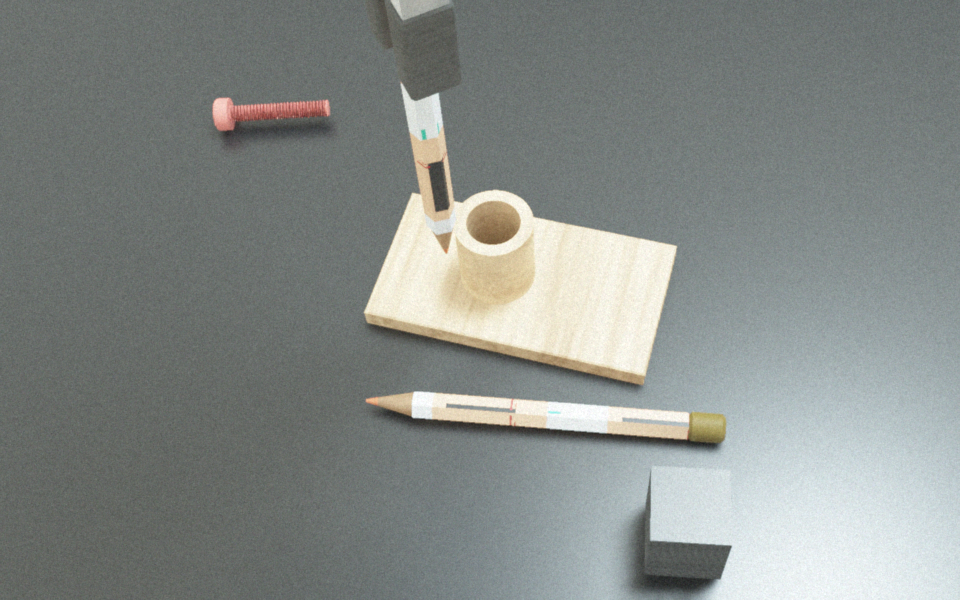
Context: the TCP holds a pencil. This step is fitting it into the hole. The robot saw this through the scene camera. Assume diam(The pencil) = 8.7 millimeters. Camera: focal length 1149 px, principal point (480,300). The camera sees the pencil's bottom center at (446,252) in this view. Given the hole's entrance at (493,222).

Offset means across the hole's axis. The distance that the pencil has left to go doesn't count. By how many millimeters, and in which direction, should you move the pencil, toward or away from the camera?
10 mm away from the camera
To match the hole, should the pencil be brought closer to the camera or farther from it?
Farther
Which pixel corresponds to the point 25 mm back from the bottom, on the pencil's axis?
(438,201)
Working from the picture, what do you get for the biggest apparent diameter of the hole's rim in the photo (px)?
55 px
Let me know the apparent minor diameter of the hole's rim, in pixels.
44 px
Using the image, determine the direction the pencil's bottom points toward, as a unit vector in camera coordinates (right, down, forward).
[0.07, 0.54, 0.84]
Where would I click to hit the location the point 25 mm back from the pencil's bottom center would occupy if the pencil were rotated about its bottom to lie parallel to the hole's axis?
(438,201)
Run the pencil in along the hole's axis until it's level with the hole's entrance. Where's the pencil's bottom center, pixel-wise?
(446,255)
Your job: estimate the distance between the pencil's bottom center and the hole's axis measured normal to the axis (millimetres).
18 mm
